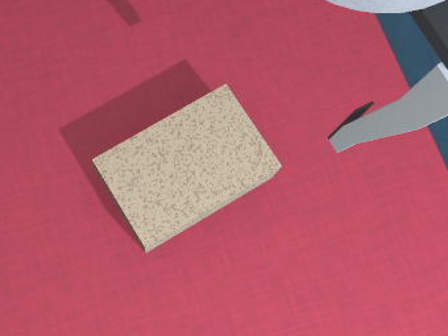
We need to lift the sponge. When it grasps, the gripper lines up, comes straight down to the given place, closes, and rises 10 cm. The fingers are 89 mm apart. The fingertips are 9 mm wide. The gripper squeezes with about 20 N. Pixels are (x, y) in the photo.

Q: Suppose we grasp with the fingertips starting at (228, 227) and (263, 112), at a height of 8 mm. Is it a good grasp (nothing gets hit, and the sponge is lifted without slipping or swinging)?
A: No
